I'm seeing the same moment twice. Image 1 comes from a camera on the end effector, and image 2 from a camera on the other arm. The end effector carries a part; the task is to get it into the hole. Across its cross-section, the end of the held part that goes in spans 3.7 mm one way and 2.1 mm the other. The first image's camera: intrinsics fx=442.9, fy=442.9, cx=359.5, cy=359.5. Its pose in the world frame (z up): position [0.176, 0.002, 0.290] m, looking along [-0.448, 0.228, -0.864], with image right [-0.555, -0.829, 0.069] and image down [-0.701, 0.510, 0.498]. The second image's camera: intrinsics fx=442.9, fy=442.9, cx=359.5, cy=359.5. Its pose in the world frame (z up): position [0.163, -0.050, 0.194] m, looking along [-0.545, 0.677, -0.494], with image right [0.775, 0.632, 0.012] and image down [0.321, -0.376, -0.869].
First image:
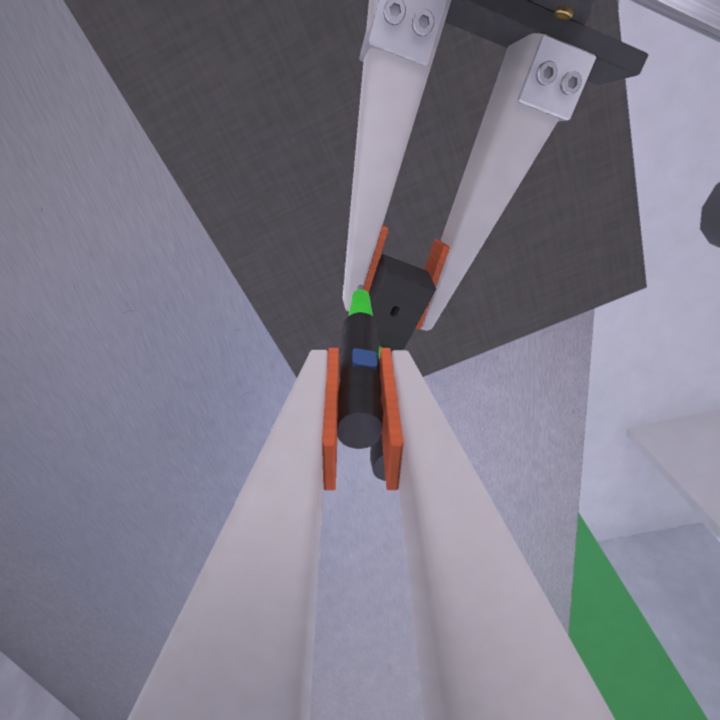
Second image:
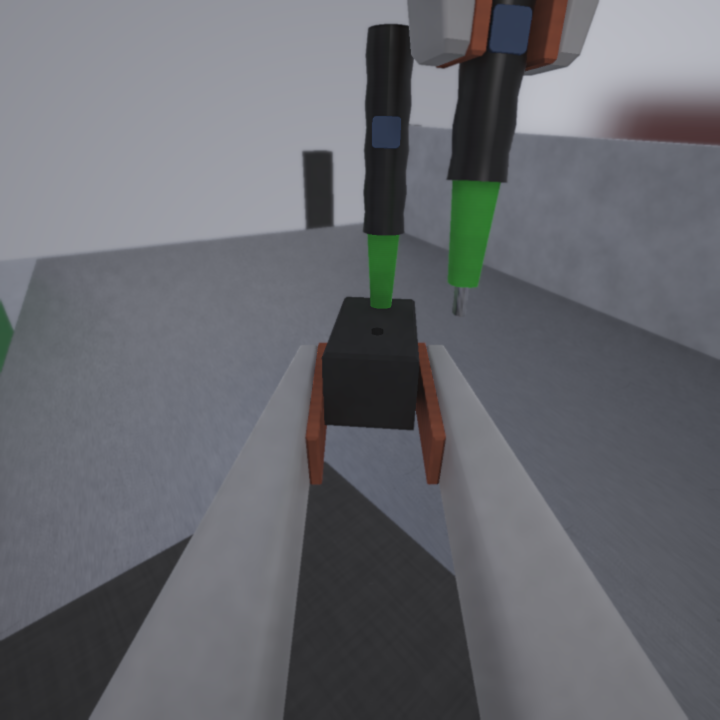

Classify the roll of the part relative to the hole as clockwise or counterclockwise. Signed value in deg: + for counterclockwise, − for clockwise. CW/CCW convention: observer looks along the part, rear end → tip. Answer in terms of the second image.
11
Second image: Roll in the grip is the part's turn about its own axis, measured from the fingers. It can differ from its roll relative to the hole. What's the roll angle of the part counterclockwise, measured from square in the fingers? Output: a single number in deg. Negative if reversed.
-10
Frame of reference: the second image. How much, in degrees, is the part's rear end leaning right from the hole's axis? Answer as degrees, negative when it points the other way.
1
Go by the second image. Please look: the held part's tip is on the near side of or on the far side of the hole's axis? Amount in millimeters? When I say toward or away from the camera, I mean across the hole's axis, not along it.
5 mm to the near side
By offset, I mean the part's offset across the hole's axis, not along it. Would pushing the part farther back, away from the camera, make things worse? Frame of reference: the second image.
No
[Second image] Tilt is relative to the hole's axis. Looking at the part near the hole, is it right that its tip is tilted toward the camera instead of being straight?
Yes
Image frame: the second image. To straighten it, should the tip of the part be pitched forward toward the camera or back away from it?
The tip should be pitched back away from the camera.
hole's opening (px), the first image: (394, 311)
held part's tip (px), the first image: (360, 289)
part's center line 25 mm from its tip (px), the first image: (360, 333)
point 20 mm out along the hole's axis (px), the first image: (402, 341)
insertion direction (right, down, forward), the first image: [-0.05, -0.55, 0.83]
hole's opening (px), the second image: (377, 331)
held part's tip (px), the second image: (458, 314)
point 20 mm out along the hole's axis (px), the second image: (380, 233)
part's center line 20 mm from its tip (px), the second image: (473, 201)
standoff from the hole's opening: 7 mm
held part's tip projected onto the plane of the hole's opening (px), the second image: (454, 346)
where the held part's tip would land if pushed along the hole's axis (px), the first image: (359, 280)
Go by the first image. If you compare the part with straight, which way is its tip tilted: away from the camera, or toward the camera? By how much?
Toward the camera, 3 degrees
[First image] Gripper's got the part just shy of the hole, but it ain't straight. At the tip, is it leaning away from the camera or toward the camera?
Toward
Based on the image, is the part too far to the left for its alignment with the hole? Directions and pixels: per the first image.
Yes
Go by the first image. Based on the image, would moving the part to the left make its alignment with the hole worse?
Yes
